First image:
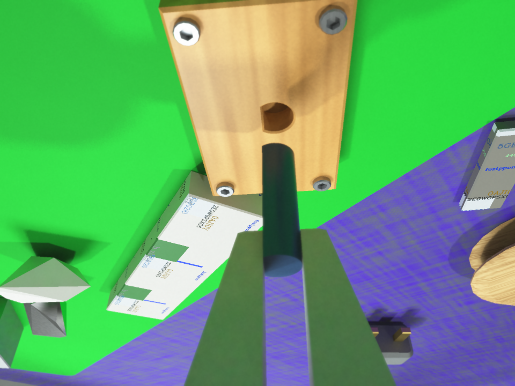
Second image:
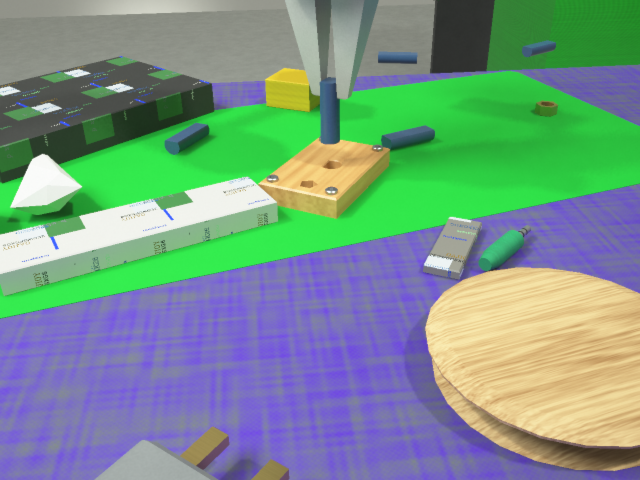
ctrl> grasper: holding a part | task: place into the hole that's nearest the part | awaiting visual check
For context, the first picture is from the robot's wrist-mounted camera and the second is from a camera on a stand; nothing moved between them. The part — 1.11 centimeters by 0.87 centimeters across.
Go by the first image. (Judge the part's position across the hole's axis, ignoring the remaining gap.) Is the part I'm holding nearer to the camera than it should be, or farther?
It's farther than it should be.
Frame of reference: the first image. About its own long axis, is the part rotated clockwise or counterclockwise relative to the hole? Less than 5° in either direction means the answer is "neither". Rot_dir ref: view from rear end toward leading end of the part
neither
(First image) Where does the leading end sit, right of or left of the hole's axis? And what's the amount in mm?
0.5 mm left
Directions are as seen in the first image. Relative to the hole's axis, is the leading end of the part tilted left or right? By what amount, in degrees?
0.5° right
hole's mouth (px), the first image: [274, 118]
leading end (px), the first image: [274, 156]
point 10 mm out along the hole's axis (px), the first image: [275, 143]
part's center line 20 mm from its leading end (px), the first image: [276, 217]
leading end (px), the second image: [329, 140]
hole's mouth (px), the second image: [331, 164]
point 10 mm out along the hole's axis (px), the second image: [331, 147]
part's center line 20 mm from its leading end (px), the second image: [329, 104]
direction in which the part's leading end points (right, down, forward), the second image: [0.02, 0.86, 0.50]
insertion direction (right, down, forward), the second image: [0.01, 0.86, 0.51]
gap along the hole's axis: 14.1 mm
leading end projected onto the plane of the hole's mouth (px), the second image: [329, 164]
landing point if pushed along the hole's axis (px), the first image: [272, 121]
